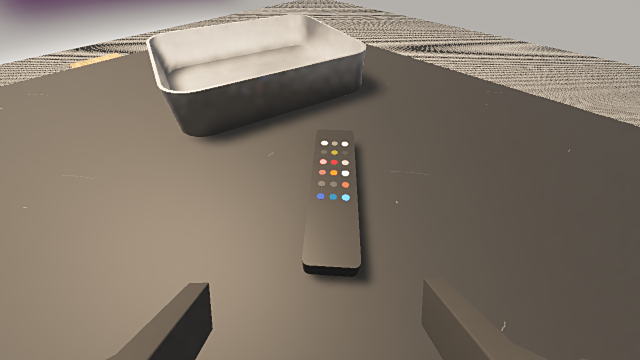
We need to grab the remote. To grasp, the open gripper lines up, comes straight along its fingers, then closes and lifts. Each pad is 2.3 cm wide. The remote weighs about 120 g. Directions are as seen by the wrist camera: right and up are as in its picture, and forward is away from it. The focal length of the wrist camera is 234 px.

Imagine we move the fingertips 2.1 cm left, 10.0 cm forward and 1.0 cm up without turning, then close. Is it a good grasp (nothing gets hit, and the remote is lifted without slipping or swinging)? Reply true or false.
false

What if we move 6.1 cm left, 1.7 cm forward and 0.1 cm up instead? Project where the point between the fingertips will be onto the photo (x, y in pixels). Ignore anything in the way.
(198, 284)

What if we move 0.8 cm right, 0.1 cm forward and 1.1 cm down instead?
(335, 326)
